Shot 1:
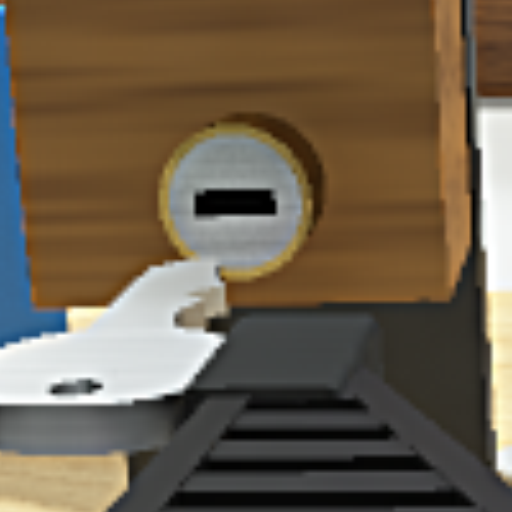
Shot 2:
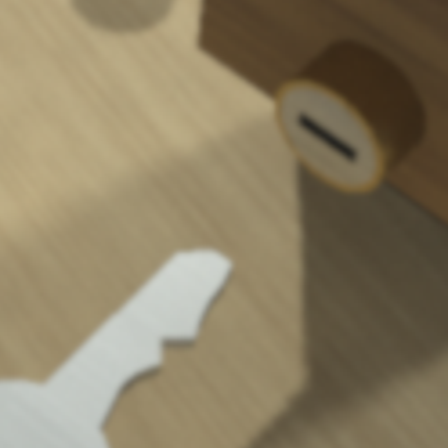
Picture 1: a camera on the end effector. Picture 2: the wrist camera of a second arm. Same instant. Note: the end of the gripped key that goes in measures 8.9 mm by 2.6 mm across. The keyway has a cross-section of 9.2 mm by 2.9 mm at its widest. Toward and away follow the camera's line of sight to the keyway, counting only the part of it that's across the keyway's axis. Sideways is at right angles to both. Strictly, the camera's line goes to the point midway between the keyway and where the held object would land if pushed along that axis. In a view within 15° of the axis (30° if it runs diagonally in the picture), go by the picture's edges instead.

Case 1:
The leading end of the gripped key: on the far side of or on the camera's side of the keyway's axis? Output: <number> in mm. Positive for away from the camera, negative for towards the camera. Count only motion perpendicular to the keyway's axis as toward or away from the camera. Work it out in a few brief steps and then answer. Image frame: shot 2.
Shot 2: tip at [222, 263], keyway at [327, 137]
Shot 1: tip at [203, 272], keyway at [234, 202]
Let g be the gap along the axis, d the offset away from shot 2's camera, and s the offset downward in shot 2
s ≈ 2.5 mm
In shot 2 it looks 19.5 mm out along the axis: 0.84 g + 0.54 d = 19.5
In shot 1 it looks 6.7 mm out along the axis: 0.3 g + 0.82 d - 0.49 s = 6.7
Solving: g = 22.2 mm, d = 1.5 mm
Final answer: 1.5
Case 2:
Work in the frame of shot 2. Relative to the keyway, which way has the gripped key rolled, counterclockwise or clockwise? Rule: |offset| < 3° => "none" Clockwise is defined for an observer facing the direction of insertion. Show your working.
Across its tip, its midline runs from [213, 257] to [231, 269]
Matched to the keyway, that would run from [213, 257] to [231, 269]
So it's rolled about 0°
Final answer: none
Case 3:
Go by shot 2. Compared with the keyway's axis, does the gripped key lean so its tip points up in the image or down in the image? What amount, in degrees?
Up, 1°
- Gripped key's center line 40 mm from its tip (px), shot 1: [90, 398]
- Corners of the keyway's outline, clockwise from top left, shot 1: [193, 190], [274, 188], [276, 214], [195, 216]
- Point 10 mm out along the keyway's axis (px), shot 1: [213, 222]
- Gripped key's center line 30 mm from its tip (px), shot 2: [56, 429]
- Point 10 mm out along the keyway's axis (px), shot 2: [276, 184]
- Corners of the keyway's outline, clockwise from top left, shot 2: [300, 110], [358, 150], [354, 164], [297, 124]
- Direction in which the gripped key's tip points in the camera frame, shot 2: [0.65, -0.61, 0.45]
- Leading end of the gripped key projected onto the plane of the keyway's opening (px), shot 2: [336, 156]
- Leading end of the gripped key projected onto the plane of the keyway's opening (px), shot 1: [251, 223]
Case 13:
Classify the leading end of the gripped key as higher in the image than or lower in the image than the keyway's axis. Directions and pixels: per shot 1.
Lower
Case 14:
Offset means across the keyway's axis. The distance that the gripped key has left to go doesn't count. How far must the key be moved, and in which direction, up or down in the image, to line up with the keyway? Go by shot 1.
2.3 mm up
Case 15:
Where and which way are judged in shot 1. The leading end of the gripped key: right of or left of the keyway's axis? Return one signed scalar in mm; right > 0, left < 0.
1.8
